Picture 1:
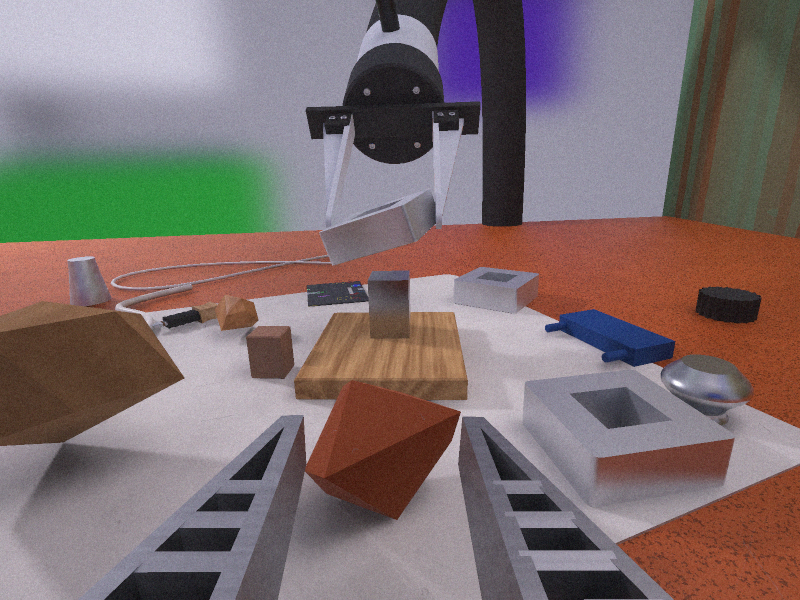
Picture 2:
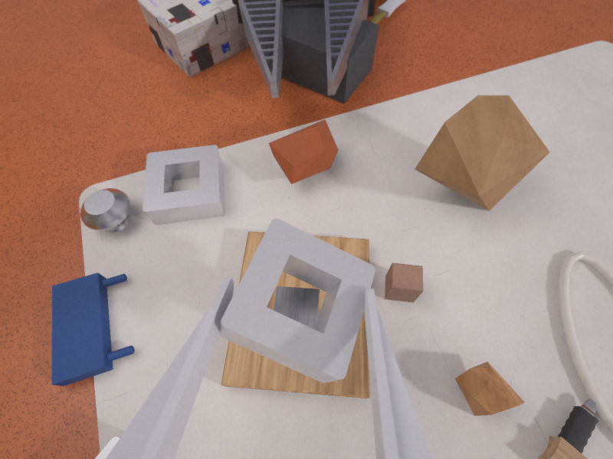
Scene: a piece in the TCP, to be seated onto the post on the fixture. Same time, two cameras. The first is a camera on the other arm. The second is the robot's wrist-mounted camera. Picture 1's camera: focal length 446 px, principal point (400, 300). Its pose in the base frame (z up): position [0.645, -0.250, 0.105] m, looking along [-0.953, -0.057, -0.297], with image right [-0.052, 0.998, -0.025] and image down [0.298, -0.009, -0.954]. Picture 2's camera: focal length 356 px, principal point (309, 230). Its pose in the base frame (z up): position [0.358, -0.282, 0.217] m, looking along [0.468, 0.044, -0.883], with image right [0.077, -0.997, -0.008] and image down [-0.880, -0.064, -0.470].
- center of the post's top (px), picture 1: (389, 275)
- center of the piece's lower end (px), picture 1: (388, 241)
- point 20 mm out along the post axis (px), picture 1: (388, 239)
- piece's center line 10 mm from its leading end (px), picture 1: (382, 224)
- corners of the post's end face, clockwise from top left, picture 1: (372, 270), (409, 270), (408, 280), (367, 280)
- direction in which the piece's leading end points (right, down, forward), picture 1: [0.33, 0.90, 0.27]
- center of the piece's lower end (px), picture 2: (293, 304)
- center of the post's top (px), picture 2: (296, 308)
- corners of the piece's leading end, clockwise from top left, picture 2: (265, 234), (358, 280), (326, 385), (214, 334)
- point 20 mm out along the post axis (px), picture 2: (294, 296)
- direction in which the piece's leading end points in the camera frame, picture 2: [-0.30, 0.43, 0.85]
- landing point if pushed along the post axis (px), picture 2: (295, 315)
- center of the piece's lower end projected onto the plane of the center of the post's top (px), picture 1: (389, 273)

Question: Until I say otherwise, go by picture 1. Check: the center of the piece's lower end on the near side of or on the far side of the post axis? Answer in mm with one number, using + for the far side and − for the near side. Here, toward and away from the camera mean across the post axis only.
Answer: 3.3

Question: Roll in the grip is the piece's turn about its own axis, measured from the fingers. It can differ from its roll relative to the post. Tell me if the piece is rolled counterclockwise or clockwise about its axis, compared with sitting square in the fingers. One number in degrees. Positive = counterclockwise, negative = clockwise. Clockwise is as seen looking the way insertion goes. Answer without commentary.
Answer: -16

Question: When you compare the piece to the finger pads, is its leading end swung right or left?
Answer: right

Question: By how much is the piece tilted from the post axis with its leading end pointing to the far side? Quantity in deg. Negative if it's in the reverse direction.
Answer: -1

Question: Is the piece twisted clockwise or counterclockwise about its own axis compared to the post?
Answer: clockwise

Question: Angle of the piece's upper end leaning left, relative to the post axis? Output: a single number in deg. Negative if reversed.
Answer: 18

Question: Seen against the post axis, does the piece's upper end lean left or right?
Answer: left
